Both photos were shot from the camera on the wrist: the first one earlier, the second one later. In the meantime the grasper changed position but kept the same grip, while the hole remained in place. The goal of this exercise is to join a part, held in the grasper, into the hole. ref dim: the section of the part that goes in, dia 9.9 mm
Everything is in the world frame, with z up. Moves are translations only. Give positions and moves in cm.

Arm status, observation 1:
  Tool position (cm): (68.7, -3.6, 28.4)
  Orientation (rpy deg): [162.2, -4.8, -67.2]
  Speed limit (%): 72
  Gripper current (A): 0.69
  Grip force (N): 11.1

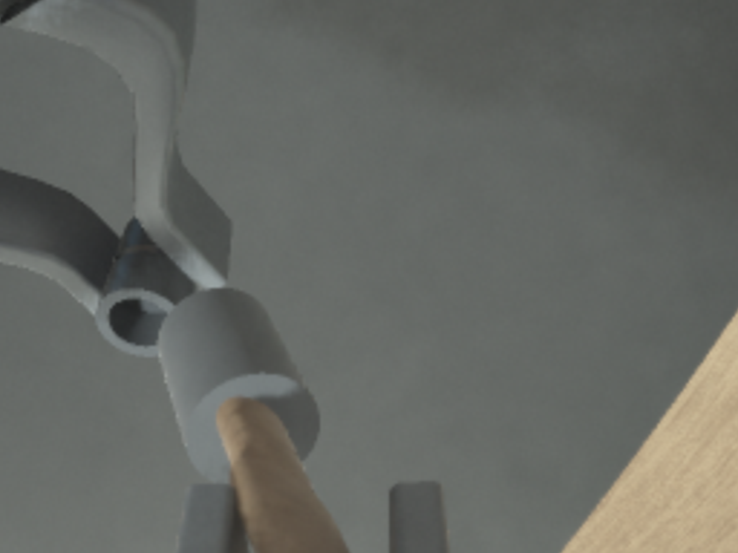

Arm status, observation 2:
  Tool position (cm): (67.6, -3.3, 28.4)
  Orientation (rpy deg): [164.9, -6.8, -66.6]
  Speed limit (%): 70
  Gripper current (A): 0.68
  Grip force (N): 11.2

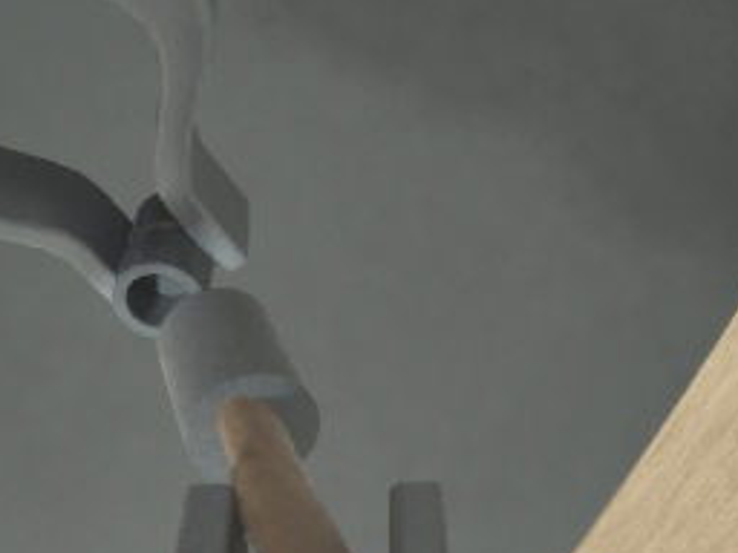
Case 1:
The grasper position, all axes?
(67.6, -3.3, 28.4)
